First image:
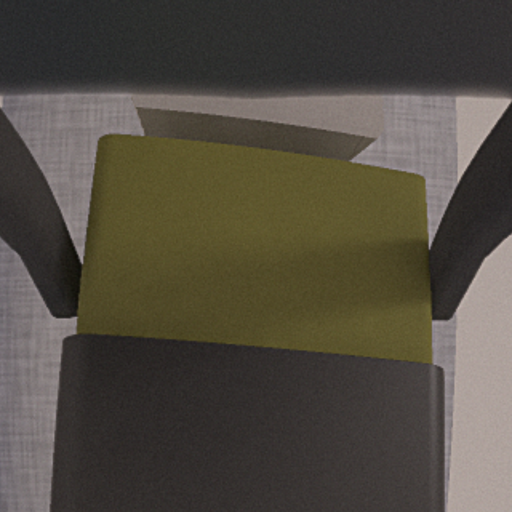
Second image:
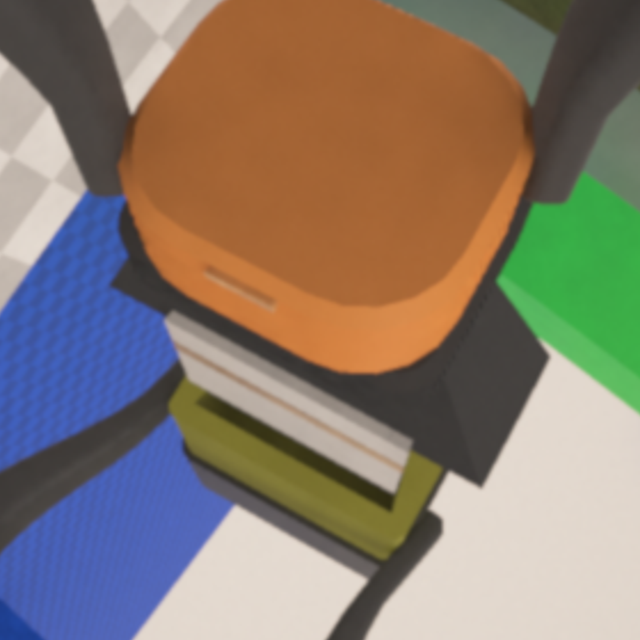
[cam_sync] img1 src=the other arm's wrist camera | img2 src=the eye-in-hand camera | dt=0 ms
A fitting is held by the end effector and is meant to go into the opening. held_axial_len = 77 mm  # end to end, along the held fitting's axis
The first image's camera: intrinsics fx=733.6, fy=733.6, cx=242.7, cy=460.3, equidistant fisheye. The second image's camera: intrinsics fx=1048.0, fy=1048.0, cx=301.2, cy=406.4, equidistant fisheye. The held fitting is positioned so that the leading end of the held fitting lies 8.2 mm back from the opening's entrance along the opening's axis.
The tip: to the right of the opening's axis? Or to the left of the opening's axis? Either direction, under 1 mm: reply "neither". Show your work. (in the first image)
Tip at [245, 157], opening at [248, 201]
Gap along the axis ≈ 8.2 mm
Pushed straight in, it lands at [243, 203]
Its miss has a component of 5.0 px to the left
Scale that way ≈ 6.69 px/mm
Offset = 5.0 / 6.69 = 0.7 mm
Final answer: neither

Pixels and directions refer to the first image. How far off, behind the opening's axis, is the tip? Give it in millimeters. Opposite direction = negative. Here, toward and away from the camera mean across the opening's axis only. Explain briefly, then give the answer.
The first image: tip at [245, 157], opening at [248, 201]
The second image: tip at [326, 376], opening at [327, 397]
Let g be the gap along the axis, d the offset away from the first image's camera, and s the offset to the right in the first image
s ≈ -0.7 mm
In the first image it looks 6.9 mm out along the axis: 0.89 g - 0.46 d = 6.9
In the second image it looks 3.3 mm out along the axis: 0.27 g + 0.76 d - 0.59 s = 3.3
Solving: g = 8.2 mm, d = 0.9 mm
Final answer: 0.9

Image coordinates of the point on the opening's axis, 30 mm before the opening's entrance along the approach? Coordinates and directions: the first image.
[255, 47]

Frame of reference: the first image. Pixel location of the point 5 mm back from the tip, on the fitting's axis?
[246, 131]

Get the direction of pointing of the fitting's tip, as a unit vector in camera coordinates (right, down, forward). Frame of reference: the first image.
[-0.03, 0.99, -0.12]

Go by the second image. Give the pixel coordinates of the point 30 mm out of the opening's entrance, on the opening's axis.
[328, 338]

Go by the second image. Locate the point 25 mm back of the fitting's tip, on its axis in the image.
[327, 323]

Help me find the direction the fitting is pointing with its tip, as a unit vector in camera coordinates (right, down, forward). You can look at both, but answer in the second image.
[0.02, 0.26, 0.96]

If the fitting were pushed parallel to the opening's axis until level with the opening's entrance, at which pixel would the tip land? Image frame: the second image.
[326, 390]
